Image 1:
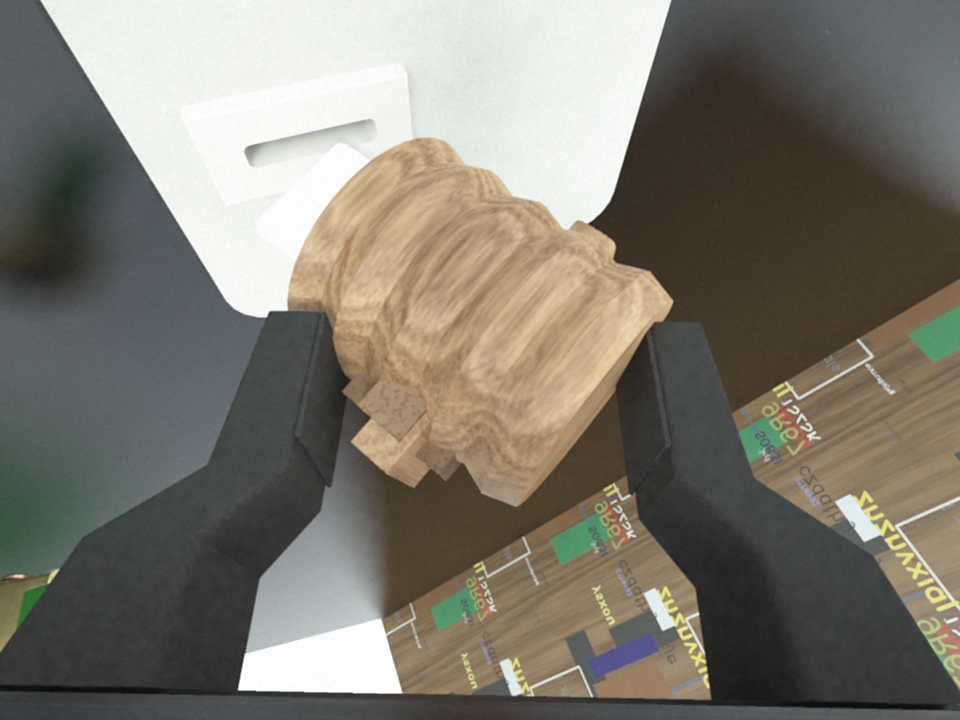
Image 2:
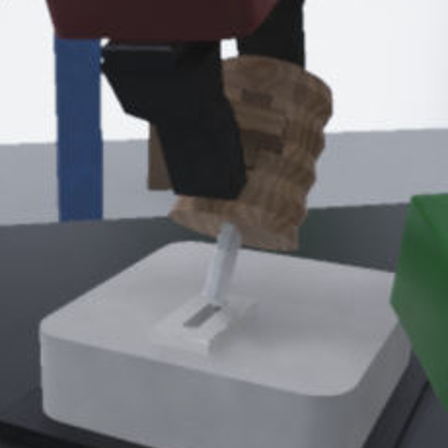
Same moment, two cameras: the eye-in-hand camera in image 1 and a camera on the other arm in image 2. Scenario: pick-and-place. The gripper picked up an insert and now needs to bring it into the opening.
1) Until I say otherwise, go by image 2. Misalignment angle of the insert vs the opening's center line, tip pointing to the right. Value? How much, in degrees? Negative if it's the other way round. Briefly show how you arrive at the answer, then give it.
Tip at (213, 302)
50 mm back along its center line: (260, 128)
If it were straight, that would be at (221, 118)
The difference has a component of 41.0 px to the right
At about 3.79 px/mm, that's 41.0 / 3.79 = 10.8 mm
Its back end leans asin(10.8 / 50) = 12° that way, so its tip points to the left
Answer: -12

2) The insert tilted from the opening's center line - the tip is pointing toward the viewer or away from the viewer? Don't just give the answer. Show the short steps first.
If it were straight, the insert would be seen about 69° from end-on
It's seen about 94° from end-on
Its back end leans 94 - 69 = 25° away from the viewer, so its tip points toward the viewer
Answer: Toward

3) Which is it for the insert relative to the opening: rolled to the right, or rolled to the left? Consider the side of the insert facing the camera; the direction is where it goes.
Right

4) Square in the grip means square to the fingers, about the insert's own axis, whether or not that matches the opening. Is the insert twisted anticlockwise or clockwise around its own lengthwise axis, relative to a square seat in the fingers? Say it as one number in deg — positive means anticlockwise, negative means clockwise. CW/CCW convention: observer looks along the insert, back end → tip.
10

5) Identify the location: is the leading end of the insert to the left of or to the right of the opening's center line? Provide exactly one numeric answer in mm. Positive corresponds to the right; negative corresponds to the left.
2.1

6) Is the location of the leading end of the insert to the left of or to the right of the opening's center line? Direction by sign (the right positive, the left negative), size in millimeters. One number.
2.1

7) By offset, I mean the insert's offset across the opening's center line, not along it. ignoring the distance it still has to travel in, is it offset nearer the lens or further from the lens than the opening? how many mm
nearer the lens, 5.6 mm

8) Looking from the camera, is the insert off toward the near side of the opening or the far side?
Near side
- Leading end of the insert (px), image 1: (301, 188)
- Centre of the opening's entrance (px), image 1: (313, 143)
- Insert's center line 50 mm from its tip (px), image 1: (524, 352)
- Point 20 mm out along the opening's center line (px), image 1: (342, 221)
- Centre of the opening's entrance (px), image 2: (205, 313)
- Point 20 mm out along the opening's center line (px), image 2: (208, 246)
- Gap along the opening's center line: 5.6 mm
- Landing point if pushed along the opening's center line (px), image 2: (212, 321)
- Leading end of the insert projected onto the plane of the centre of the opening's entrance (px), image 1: (294, 167)

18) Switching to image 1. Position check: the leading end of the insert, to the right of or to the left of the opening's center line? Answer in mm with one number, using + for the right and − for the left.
-4.5

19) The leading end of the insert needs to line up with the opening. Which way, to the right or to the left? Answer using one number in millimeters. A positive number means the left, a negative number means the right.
-4.5
